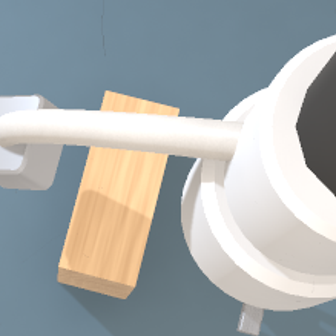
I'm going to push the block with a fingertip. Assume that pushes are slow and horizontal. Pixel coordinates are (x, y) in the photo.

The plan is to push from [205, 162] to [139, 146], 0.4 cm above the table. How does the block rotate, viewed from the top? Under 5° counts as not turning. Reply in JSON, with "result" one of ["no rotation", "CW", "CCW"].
{"result": "CCW"}
